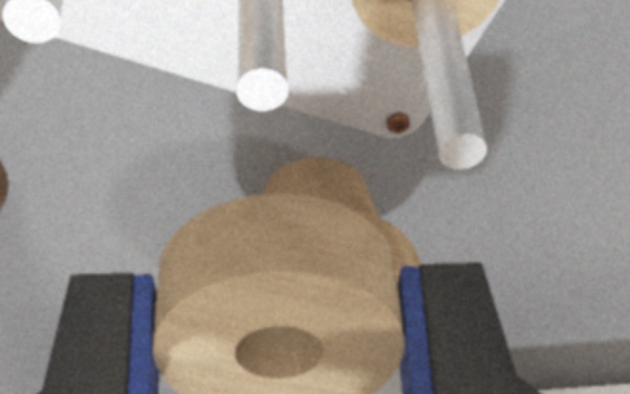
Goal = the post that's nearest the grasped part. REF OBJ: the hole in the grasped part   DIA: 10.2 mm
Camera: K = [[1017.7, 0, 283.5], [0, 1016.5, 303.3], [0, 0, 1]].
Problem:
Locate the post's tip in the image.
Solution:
(262, 90)

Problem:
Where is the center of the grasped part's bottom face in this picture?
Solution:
(276, 275)

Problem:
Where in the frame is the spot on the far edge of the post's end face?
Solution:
(263, 109)

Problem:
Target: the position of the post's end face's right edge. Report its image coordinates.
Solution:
(287, 89)

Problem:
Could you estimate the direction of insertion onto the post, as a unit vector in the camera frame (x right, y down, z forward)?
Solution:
[-0.03, -0.78, 0.63]

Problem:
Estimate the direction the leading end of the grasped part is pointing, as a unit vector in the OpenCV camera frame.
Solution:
[-0.03, -0.78, 0.63]

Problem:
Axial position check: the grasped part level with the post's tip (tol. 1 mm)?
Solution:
no

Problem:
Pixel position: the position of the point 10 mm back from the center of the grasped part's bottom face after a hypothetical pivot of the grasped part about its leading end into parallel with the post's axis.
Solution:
(278, 341)

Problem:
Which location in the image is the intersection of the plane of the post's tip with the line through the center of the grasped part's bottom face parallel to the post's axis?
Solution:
(271, 89)
